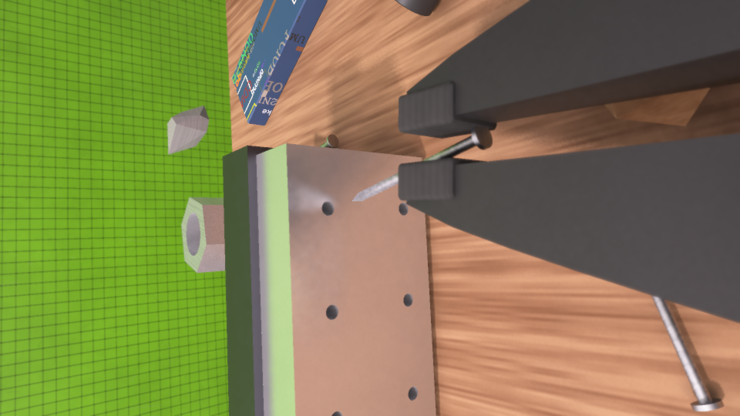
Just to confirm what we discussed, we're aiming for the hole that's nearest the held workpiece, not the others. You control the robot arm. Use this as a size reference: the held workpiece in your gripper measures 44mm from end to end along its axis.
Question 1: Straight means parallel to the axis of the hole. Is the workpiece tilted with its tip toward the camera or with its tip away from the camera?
It's tilted 2° with its tip toward the camera.
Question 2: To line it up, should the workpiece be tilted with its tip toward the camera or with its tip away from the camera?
Tilt it 2° with its tip away from the camera.
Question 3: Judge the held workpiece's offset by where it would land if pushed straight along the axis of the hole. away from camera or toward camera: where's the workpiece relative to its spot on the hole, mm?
away from camera, 5.5 mm
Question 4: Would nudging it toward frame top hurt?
Yes
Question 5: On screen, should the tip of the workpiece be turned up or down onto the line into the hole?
up
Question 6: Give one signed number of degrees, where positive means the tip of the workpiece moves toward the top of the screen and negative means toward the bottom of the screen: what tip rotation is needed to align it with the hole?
11
